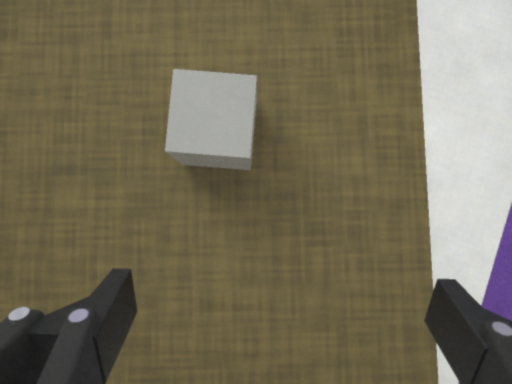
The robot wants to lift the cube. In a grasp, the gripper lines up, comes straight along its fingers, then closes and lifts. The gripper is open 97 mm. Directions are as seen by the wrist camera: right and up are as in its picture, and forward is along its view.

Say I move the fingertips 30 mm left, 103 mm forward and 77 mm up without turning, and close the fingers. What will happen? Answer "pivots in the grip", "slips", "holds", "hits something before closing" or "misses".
holds

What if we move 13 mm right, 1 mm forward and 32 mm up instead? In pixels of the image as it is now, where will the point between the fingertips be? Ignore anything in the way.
(322, 198)

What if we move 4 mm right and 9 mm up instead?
(293, 268)
